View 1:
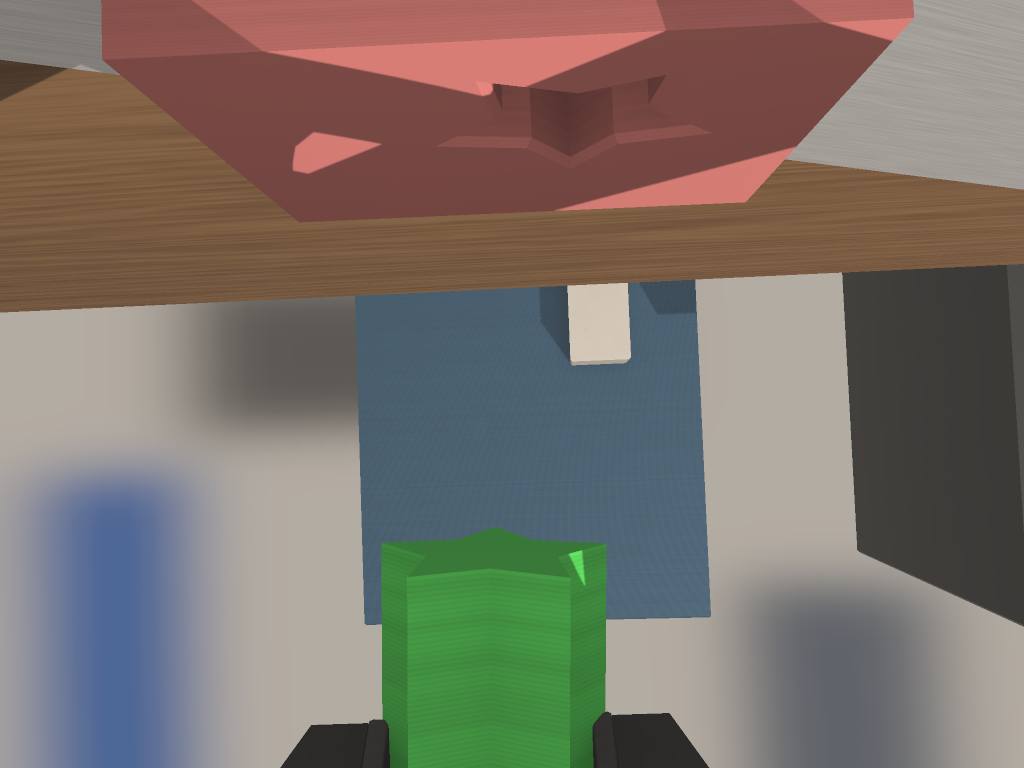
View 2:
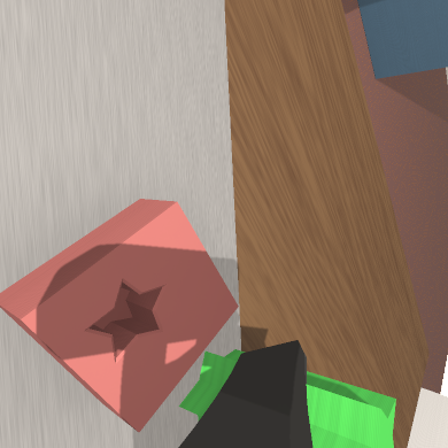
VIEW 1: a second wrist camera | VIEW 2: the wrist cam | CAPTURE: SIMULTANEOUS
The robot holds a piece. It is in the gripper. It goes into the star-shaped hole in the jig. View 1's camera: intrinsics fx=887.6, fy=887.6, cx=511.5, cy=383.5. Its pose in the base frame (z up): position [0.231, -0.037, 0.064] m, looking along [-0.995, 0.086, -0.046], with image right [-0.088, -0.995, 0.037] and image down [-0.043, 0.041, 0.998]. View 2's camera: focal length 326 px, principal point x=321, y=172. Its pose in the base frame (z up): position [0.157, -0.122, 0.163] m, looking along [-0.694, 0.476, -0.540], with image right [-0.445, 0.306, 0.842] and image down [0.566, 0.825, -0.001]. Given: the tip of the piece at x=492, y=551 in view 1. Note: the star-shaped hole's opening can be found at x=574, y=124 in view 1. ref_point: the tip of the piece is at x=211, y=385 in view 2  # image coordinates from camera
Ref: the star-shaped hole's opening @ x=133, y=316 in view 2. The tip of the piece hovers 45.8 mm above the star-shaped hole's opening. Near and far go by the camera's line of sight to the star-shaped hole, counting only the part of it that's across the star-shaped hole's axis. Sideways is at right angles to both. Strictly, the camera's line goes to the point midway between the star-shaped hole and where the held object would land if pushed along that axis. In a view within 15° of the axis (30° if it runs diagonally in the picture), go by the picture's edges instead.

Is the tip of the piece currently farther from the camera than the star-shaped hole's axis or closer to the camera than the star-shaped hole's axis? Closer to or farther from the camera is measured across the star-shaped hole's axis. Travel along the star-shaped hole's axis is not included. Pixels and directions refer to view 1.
Closer
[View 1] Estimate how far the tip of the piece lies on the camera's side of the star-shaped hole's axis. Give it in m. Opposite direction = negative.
0.0050
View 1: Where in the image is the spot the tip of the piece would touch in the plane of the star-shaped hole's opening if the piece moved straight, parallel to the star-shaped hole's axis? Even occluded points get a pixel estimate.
x=476, y=113
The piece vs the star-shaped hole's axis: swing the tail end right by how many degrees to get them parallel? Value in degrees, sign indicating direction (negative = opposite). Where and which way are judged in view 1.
2
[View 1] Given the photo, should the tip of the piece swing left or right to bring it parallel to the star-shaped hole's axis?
Left
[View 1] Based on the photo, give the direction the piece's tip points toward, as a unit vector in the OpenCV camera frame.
[0.00, -1.00, -0.04]
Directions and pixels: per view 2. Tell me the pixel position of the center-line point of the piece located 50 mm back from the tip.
x=357, y=442
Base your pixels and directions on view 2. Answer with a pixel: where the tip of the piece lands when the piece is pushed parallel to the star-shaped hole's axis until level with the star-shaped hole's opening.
x=135, y=345
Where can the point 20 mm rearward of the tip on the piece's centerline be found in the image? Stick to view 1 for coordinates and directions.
x=492, y=742
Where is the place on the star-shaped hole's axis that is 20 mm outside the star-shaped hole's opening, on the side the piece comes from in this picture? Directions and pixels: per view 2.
x=162, y=330
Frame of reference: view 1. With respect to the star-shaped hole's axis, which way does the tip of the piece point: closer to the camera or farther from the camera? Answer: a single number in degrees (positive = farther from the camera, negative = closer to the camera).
-5
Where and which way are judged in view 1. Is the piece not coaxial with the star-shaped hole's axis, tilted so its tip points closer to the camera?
Yes
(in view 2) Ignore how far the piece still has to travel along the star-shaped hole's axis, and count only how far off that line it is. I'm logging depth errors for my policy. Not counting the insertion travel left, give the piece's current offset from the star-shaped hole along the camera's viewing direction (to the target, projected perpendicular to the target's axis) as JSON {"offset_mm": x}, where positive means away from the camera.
{"offset_mm": 8.7}
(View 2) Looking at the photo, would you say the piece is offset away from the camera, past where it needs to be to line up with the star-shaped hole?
Yes
